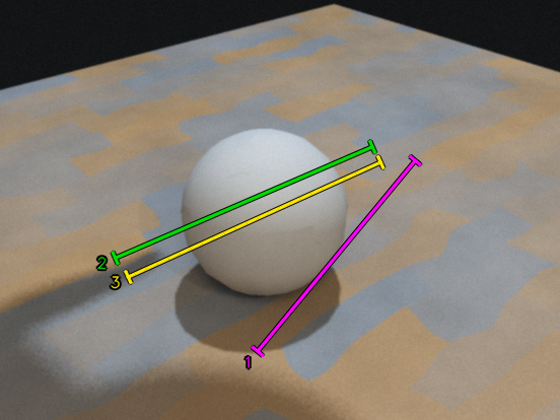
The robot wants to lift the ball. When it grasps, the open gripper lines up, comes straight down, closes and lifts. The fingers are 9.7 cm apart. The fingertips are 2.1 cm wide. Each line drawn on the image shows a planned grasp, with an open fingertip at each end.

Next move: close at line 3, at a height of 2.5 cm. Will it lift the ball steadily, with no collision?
Yes.
